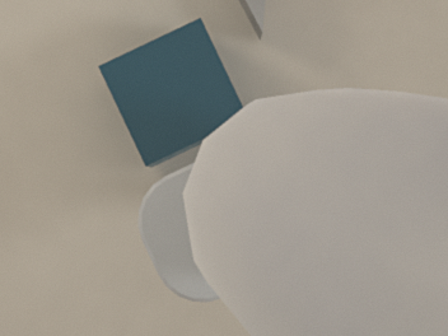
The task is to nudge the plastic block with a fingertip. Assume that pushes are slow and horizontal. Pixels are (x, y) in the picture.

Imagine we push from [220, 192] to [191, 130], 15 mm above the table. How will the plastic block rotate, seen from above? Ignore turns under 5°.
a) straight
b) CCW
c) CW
a
